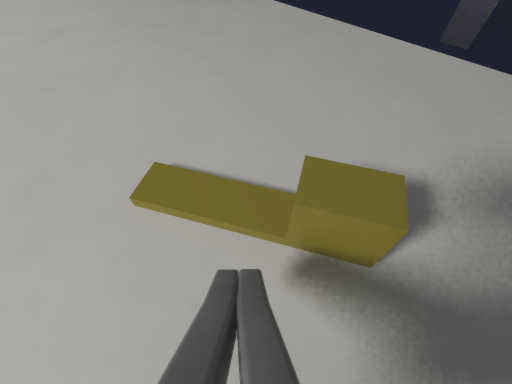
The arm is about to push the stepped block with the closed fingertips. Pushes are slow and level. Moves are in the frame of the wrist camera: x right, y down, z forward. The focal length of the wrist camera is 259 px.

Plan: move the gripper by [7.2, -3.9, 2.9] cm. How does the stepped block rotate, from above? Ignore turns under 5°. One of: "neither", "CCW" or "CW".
CCW
